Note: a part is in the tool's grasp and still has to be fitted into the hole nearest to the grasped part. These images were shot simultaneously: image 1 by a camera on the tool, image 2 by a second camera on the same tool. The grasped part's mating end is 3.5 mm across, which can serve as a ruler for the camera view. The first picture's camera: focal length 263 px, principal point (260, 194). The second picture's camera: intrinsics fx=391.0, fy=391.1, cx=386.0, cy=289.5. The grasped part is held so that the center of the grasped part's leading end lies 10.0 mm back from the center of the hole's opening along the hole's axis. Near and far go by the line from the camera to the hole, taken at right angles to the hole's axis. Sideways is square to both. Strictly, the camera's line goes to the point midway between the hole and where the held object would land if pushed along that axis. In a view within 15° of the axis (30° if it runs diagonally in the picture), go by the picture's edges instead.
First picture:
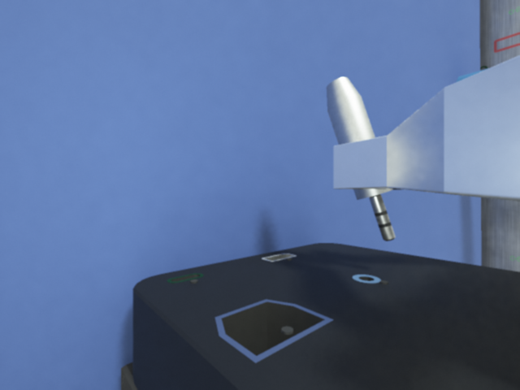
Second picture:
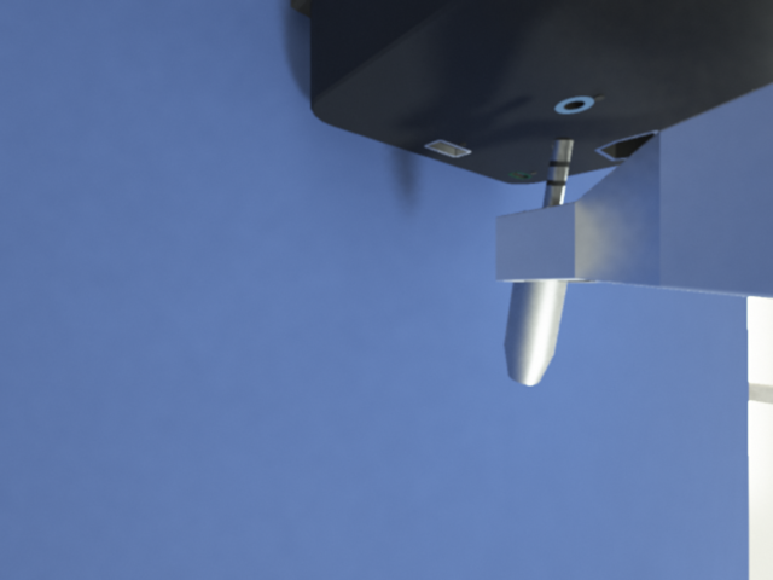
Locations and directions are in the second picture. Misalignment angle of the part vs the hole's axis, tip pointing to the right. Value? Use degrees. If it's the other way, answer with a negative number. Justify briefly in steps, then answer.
Tip at (563, 137)
50 mm back along its center line: (523, 375)
If it were straight, that would be at (563, 404)
The difference has a component of 43.2 px to the left
At about 5.23 px/mm, that's 43.2 / 5.23 = 8.3 mm
Its back end leans asin(8.3 / 50) = 10° that way, so its tip points to the right
Answer: 10

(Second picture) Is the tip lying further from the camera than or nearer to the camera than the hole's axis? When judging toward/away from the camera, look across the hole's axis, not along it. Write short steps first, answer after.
The second picture: tip at (563, 137), hole at (574, 105)
The first picture: tip at (389, 239), hole at (366, 278)
Let g be the gap along the axis, d the offset away from the second picture's camera, and s the offset to the right in the second picture
s ≈ -1.9 mm
In the second picture it looks 5.3 mm out along the axis: 0.92 g + 0.39 d = 5.3
In the first picture it looks 6.4 mm across the axis (right is positive): -0.77 d + 0.64 s = 6.4
Solving: g = 10.0 mm, d = -9.9 mm
Answer: Nearer

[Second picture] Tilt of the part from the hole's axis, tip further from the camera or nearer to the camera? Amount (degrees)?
15° nearer

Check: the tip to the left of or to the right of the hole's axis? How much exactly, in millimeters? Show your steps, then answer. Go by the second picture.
Tip at (563, 137), hole at (574, 105)
Gap along the axis ≈ 10.0 mm
Pushed straight in, it lands at (563, 84)
Its miss has a component of 10.9 px to the left
Scale that way ≈ 5.67 px/mm
Offset = 10.9 / 5.67 = 1.9 mm
Answer: 1.9 mm left
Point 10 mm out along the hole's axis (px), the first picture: (366, 242)
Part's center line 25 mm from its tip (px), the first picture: (362, 160)
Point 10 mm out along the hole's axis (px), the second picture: (574, 153)
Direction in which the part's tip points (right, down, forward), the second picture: [0.04, -0.95, -0.29]
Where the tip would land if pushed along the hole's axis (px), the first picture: (389, 273)
